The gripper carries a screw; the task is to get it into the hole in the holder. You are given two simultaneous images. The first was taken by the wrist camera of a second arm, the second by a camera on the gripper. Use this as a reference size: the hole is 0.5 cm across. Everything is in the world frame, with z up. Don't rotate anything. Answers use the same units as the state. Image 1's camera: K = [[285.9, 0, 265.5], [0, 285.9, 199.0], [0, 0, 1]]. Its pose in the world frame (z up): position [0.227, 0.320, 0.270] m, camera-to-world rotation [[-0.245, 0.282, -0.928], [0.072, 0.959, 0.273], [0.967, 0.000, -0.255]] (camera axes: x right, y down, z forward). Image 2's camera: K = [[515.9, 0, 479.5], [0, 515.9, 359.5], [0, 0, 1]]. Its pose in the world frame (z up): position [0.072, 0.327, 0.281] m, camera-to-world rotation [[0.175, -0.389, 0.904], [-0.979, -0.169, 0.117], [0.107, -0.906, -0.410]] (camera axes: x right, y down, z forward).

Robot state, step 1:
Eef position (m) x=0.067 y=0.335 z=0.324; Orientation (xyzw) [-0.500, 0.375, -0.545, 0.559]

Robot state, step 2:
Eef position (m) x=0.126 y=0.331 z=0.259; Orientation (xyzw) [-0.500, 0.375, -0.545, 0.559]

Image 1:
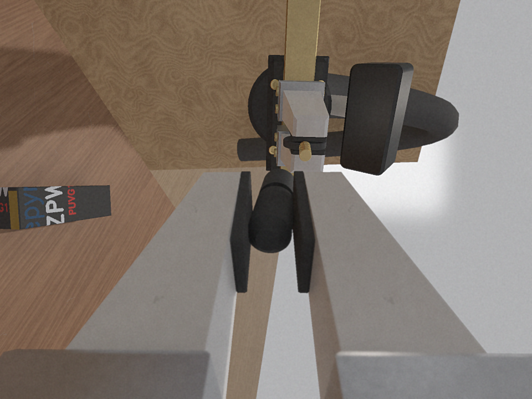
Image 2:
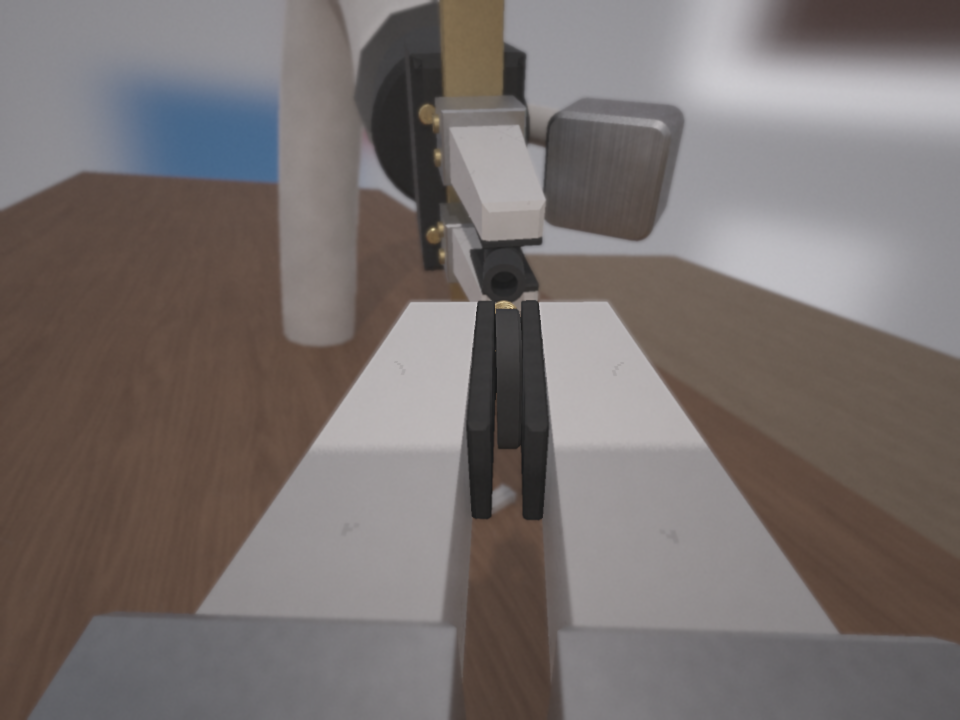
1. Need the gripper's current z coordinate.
0.259
